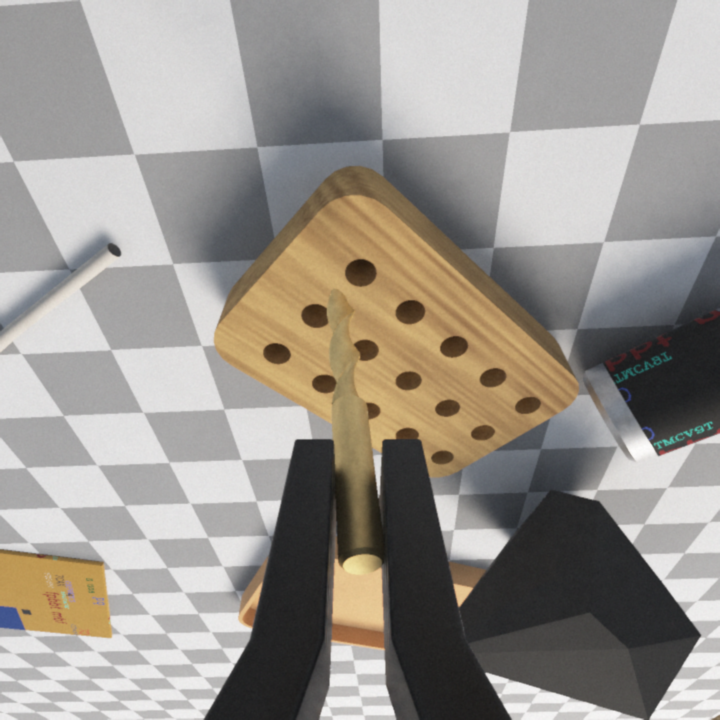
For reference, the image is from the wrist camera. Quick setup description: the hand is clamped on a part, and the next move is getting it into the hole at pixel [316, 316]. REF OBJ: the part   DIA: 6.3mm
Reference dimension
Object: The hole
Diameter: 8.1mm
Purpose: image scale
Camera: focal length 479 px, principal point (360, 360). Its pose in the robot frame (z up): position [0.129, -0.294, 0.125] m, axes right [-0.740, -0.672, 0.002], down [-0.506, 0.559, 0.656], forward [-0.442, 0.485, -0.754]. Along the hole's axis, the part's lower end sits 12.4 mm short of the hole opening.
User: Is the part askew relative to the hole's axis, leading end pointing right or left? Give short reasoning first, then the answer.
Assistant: Leading end at (339, 298)
50 mm back along its center line: (354, 473)
If it were straight, that would be at (330, 481)
The difference has a component of 23.4 px right
At about 6.55 px/mm, that's 23.4 / 6.55 = 3.6 mm
Its back end leans asin(3.6 / 50) = 4° that way, so its leading end points left
Answer: Left

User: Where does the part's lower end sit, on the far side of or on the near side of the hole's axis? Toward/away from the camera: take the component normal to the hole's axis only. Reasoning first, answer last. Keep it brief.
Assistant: Leading end at (339, 298), hole at (316, 316)
Gap along the axis ≈ 12.4 mm
Pushed straight in, it lands at (341, 271)
Its miss has a component of 47.1 px to the near side
Scale that way ≈ 3.22 px/mm
Offset = 47.1 / 3.22 = 14.6 mm
Answer: Near side

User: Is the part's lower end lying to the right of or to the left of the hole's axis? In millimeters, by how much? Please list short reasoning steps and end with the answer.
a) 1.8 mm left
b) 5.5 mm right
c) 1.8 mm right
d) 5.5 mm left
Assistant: Leading end at (339, 298), hole at (316, 316)
Gap along the axis ≈ 12.4 mm
Pushed straight in, it lands at (341, 271)
Its miss has a component of 21.2 px right
Scale that way ≈ 3.84 px/mm
Offset = 21.2 / 3.84 = 5.5 mm
Answer: b

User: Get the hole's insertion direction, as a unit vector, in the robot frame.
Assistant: [0.00, 0.00, -1.00]

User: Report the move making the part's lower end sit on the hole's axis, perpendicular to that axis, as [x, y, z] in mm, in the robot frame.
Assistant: [-4.0, 15.1, 0.0]

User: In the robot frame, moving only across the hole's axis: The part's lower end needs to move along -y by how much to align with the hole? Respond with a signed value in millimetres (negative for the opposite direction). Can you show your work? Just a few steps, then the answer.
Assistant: Move right ≈ -5.5 mm, along [-0.81, -0.58, 0.00]
Move to the far side ≈ 14.6 mm, along [-0.58, 0.81, 0.00]
y: -5.5 × -0.58 + 14.6 × 0.81 = 15.0 mm
Answer: -15.0

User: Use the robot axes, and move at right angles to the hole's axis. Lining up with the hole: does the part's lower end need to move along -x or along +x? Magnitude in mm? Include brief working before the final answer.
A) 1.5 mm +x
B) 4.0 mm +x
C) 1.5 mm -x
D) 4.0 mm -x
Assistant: Move right ≈ -5.5 mm, along [-0.81, -0.58, 0.00]
Move to the far side ≈ 14.6 mm, along [-0.58, 0.81, 0.00]
x: -5.5 × -0.81 + 14.6 × -0.58 = -4.0 mm
Answer: D

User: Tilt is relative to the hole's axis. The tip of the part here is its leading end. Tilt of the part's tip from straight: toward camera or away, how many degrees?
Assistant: Away, 2°

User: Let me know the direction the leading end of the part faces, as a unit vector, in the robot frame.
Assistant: [0.03, 0.08, -1.00]
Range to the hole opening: 13.1 cm
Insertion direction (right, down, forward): [0.00, -0.66, 0.75]
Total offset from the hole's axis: 15.6 mm
